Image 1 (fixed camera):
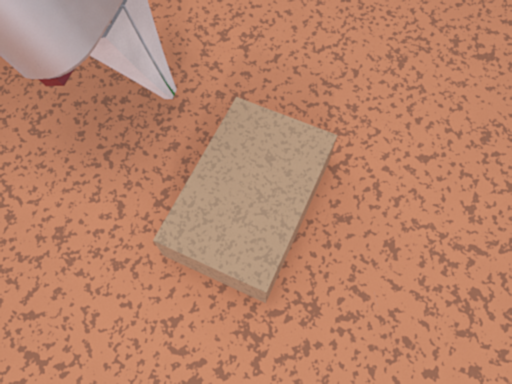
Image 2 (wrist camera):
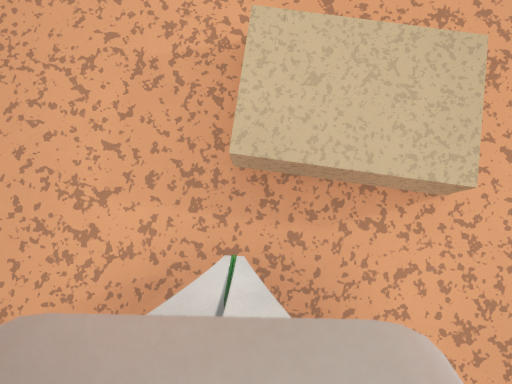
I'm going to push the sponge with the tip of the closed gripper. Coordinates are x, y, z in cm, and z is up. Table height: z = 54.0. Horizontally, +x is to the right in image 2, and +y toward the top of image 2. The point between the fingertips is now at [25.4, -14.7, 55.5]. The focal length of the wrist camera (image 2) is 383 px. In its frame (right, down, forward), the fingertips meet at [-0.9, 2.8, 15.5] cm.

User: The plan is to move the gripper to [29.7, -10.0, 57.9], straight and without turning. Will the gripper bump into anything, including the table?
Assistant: No.

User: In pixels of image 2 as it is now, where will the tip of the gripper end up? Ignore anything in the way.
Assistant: [352, 131]
